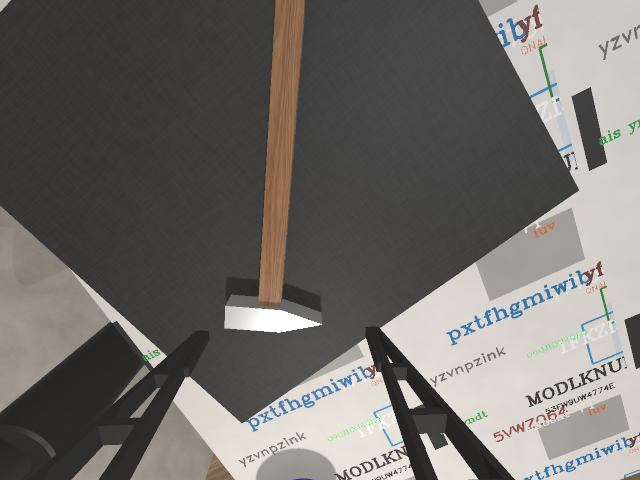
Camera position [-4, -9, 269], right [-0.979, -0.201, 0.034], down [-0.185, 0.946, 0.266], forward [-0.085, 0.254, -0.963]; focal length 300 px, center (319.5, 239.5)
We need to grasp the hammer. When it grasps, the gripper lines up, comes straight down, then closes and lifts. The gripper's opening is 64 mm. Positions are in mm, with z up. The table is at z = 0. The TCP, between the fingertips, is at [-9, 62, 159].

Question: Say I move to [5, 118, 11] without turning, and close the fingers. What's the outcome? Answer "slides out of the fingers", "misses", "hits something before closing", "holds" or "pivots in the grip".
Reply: holds
